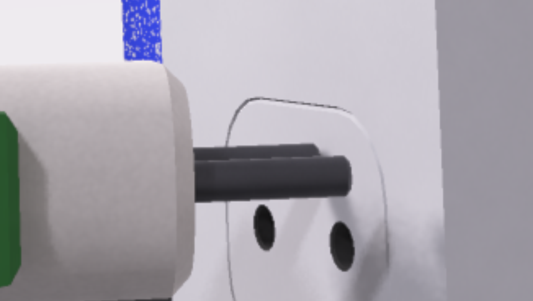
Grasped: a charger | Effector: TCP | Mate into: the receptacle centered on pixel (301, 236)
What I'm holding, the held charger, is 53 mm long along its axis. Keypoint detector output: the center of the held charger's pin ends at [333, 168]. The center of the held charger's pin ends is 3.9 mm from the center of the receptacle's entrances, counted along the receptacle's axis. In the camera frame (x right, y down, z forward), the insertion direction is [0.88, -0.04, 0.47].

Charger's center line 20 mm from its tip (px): [153, 175]
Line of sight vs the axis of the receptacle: 61.8°
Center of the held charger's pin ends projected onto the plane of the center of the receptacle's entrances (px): [362, 165]
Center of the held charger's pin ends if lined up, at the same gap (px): [273, 240]

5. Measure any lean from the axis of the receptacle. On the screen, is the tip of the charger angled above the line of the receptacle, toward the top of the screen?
No

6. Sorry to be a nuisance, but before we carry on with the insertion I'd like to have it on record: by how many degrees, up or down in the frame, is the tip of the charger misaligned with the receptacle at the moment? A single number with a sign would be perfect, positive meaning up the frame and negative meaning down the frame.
-4.1°

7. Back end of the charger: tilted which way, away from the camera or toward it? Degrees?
Away from the camera, 19.0°

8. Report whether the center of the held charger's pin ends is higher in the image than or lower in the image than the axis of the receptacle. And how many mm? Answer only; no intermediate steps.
Higher, 7.3 mm

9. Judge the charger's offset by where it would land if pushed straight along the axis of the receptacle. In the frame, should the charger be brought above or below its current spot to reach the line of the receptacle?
Below

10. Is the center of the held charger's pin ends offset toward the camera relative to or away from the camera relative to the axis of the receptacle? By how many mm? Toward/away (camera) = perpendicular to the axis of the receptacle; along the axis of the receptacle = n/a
Toward, 16.4 mm

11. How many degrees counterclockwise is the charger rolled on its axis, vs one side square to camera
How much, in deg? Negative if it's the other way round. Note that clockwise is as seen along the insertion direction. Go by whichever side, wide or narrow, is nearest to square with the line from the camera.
-5.1
